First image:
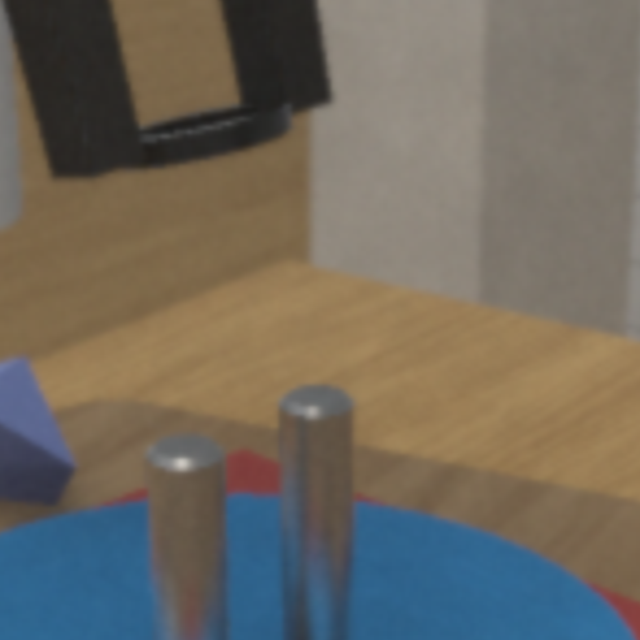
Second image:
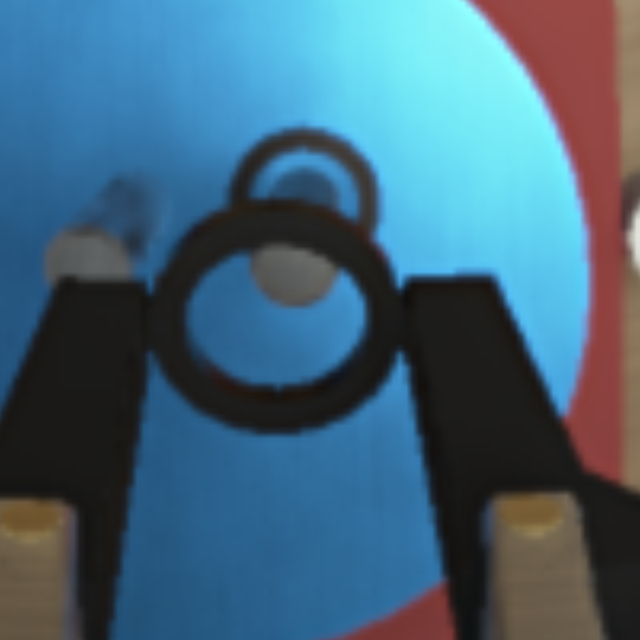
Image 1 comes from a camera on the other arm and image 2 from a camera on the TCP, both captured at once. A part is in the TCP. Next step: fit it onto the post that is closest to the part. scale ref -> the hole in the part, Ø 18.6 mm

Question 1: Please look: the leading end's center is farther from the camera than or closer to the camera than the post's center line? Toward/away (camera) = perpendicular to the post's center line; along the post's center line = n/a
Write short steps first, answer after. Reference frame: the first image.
The first image: leading end at [202, 148], post at [185, 446]
The second image: leading end at [276, 310], post at [294, 267]
Let g be the gap along the axis, d the offset away from the first image's camera, and s the offset to the right in the first image
s ≈ 4.0 mm
In the first image it looks 42.5 mm out along the axis: 0.92 g + 0.39 d = 42.5
In the second image it looks 4.8 mm out along the axis: 0.22 g + 0.83 d - 0.51 s = 4.8
Solving: g = 48.1 mm, d = -4.5 mm
Final answer: Closer
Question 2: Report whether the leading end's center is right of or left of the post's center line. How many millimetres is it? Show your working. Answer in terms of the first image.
Leading end at [202, 148], post at [185, 446]
Gap along the axis ≈ 48.1 mm
Pushed straight on, it lands at [211, 456]
Its miss has a component of 26.0 px right
Scale that way ≈ 6.56 px/mm
Offset = 26.0 / 6.56 = 4.0 mm
Final answer: Right, 4.0 mm
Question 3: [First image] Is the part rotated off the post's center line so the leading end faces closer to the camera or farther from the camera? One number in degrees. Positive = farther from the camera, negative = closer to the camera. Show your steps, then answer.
If it were straight, the part would be seen about 75° from end-on
It's seen about 83° from end-on
Its tail end leans 83 - 75 = 8° farther from the camera, so its leading end points closer to the camera
Final answer: -8
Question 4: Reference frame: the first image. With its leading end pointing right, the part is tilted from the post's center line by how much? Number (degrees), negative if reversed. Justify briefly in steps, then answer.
Leading end at [202, 148]
10 mm back along its center line: [187, 79]
If it were straight, that would be at [200, 80]
The difference has a component of 12.8 px left
At about 7.1 px/mm, that's 12.8 / 7.1 = 1.8 mm
Its tail end leans asin(1.8 / 10) = 10° that way, so its leading end points right
Final answer: 10
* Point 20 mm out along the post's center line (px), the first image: [181, 324]
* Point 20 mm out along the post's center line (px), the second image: [289, 301]
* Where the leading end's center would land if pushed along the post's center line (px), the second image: [292, 226]
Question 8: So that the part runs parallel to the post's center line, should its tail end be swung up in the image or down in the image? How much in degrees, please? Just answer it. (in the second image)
Up, 13°
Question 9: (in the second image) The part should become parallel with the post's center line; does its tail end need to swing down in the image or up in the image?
Up
